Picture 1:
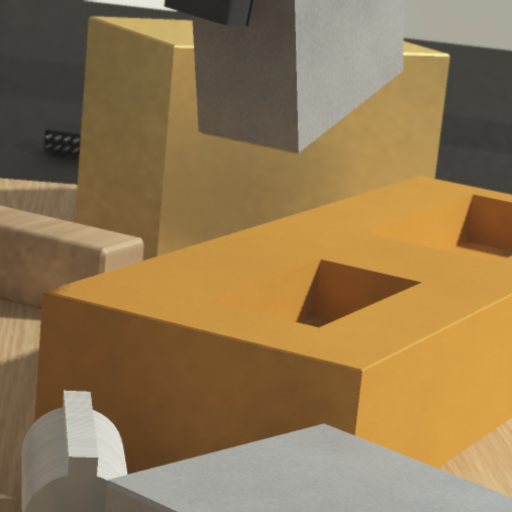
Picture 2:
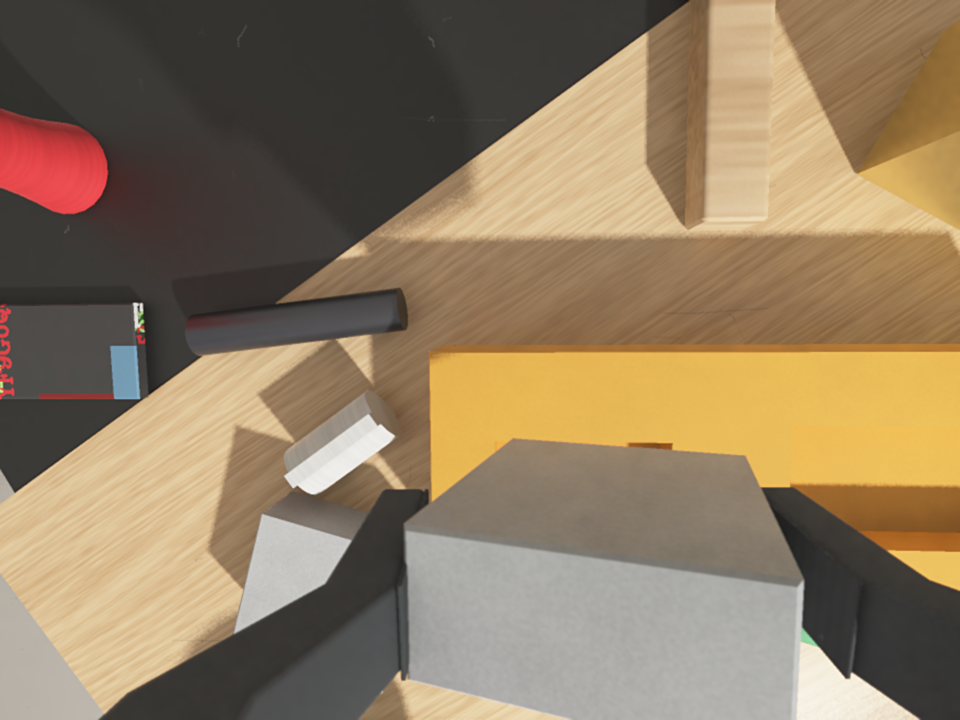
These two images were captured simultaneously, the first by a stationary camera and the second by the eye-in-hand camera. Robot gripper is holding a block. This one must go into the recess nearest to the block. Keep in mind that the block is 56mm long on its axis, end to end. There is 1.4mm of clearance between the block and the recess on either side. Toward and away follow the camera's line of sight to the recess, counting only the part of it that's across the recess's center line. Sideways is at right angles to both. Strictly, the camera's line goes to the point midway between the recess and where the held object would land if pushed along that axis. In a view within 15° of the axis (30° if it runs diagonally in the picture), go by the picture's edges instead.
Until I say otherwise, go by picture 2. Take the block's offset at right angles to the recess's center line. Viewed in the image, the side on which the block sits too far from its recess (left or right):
Right
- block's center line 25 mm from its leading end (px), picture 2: [607, 541]
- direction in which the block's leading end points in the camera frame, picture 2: [0.33, -0.09, 0.94]
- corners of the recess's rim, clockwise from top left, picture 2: [494, 441], [672, 442], [670, 529], [495, 526]
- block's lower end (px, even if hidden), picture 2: [620, 496]
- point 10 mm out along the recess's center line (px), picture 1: [324, 248]
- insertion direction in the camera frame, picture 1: [-0.13, 0.95, 0.28]
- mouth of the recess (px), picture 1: [319, 291]
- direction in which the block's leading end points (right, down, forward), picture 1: [-0.03, 0.86, 0.52]
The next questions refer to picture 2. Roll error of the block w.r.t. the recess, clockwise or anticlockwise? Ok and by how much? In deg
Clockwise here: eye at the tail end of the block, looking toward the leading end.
0 degrees
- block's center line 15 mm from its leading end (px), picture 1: [303, 38]
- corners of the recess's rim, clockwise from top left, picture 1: [207, 300], [320, 259], [422, 282], [318, 327]
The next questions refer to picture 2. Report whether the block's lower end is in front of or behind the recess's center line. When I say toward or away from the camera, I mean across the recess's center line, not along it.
in front
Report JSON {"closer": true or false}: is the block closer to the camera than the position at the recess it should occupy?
{"closer": true}
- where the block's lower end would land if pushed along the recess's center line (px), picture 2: [596, 451]
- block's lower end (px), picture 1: [305, 102]
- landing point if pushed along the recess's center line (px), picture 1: [287, 278]
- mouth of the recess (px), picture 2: [582, 485]
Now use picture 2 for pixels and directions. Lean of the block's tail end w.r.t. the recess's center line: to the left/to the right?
left
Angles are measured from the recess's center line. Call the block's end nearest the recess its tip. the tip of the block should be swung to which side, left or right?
left
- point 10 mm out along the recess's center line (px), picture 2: [586, 496]
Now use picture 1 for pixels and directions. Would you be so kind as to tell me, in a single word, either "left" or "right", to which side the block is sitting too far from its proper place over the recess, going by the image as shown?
left
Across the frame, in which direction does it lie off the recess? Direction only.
left
